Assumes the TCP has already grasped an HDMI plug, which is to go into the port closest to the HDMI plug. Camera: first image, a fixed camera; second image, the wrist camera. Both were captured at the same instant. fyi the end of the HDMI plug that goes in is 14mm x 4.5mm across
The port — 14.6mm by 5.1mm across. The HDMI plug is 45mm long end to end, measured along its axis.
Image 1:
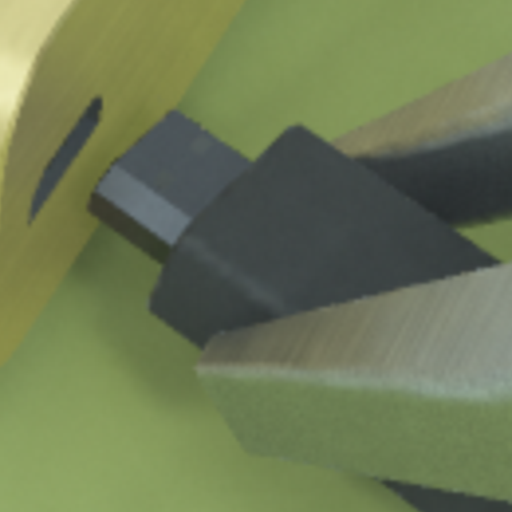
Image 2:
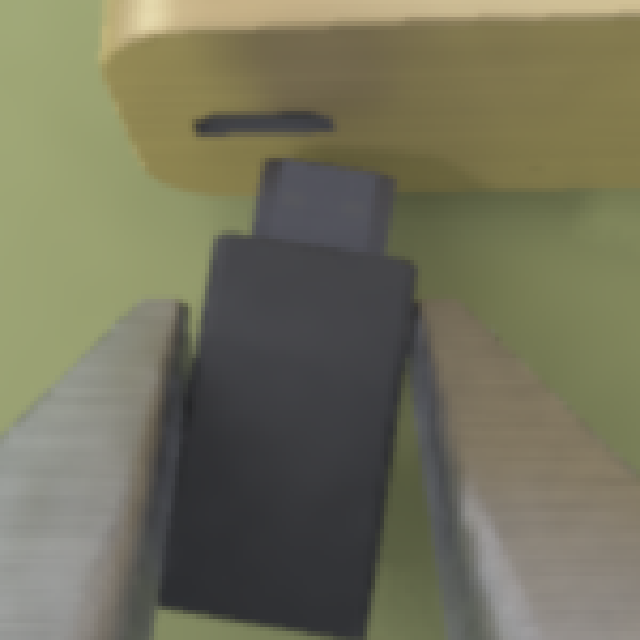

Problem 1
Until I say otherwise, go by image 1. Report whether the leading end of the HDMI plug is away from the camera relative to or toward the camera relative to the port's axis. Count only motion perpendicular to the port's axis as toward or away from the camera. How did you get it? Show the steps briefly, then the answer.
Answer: Image 1: tip at [134, 151], port at [67, 152]
Image 2: tip at [329, 169], port at [262, 123]
Let g be the gap along the axis, d the offset away from image 1's camera, and s the offset downward in image 1
s ≈ -2.3 mm
In image 1 it looks 5.3 mm out along the axis: 0.97 g + 0.24 d = 5.3
In image 2 it looks 7.1 mm across the axis (right is positive): 0.76 d - 0.65 s = 7.1
Solving: g = 3.6 mm, d = 7.4 mm
Answer: away
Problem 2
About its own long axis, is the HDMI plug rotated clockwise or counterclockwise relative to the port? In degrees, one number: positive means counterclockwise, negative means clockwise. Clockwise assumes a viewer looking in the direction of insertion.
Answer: -3
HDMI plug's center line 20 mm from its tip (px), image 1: [328, 289]
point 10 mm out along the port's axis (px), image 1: [177, 196]
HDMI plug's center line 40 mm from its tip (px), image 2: [267, 567]
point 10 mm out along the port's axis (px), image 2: [261, 213]
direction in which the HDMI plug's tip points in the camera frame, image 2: [0.16, -0.96, 0.23]
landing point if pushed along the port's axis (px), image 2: [329, 137]
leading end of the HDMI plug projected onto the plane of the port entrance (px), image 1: [95, 135]
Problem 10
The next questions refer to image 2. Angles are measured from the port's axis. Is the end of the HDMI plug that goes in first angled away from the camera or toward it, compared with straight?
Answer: toward
